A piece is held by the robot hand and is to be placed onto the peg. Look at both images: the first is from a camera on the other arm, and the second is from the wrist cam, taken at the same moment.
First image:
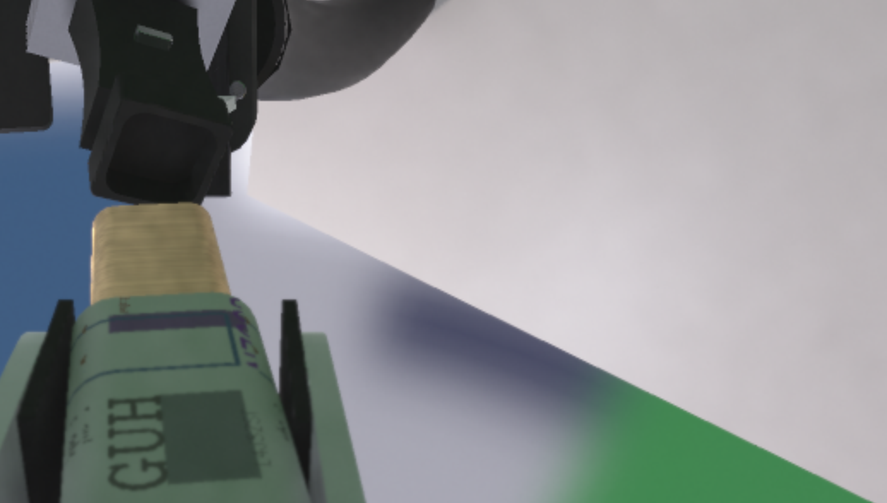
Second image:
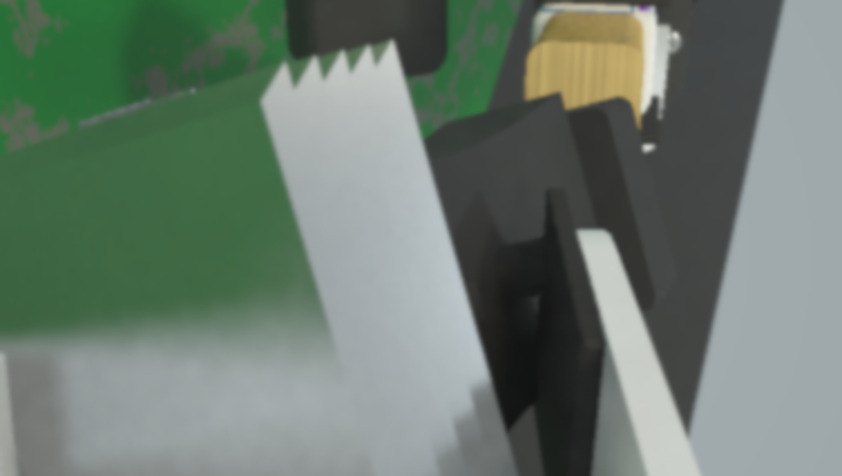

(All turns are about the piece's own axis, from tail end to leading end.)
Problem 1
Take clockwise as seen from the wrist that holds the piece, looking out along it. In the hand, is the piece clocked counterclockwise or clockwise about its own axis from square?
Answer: counterclockwise
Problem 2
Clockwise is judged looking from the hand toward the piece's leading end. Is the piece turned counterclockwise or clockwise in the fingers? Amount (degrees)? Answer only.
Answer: counterclockwise, 18 deg
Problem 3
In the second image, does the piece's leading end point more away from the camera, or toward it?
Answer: away
